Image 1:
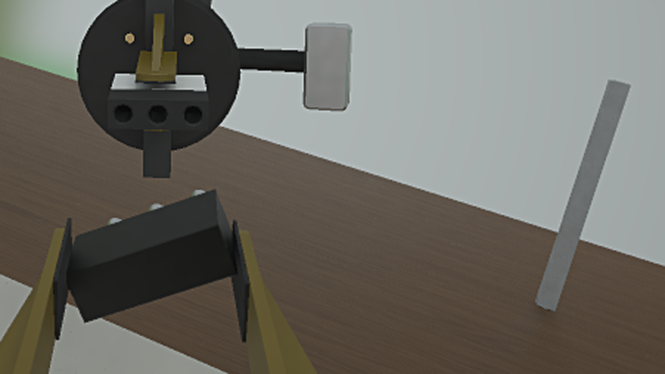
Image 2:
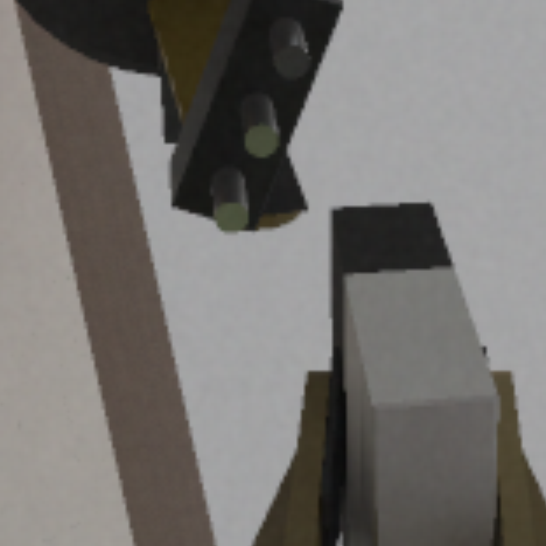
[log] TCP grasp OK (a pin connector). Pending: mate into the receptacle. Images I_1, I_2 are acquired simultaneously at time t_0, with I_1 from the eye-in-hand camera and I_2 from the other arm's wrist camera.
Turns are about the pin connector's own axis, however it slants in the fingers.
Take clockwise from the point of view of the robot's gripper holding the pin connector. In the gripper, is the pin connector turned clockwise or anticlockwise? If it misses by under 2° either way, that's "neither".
anticlockwise
